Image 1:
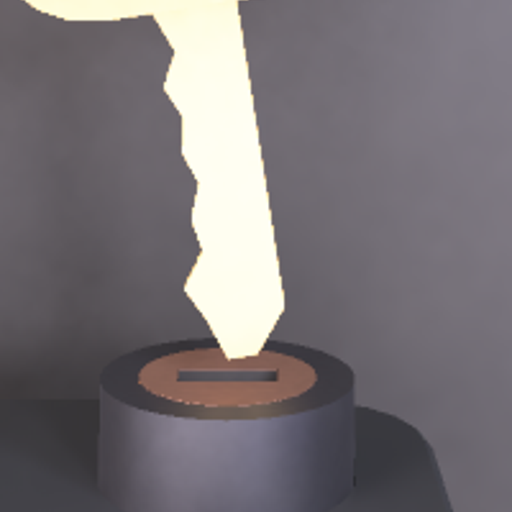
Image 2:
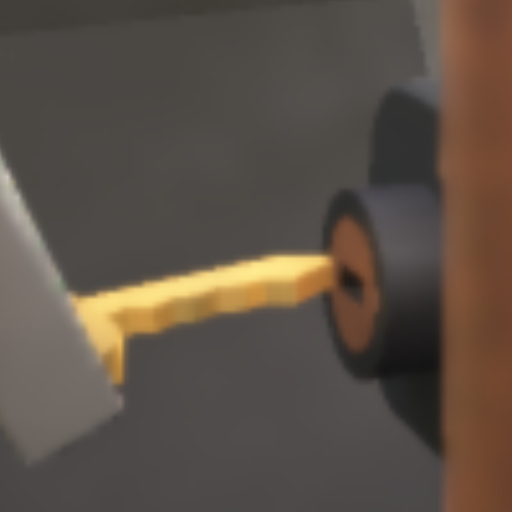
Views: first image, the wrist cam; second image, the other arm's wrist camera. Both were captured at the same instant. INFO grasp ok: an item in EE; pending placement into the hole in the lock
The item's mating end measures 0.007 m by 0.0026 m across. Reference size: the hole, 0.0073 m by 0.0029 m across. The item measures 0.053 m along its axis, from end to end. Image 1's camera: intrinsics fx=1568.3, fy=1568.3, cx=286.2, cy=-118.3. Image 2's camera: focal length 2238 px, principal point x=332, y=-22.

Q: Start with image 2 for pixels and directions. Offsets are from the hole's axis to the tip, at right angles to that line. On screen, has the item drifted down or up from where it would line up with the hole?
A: Up
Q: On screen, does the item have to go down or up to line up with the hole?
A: Down
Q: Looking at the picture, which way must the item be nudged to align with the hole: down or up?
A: Down
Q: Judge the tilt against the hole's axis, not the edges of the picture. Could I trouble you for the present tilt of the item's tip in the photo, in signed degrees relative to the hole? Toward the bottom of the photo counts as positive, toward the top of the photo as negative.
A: -6.6°
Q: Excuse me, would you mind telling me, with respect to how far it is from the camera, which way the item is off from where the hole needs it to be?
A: Too far from the camera
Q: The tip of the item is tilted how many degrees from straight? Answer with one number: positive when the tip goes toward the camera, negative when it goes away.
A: -8.1°
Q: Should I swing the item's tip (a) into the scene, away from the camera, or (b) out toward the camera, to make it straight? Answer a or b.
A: b
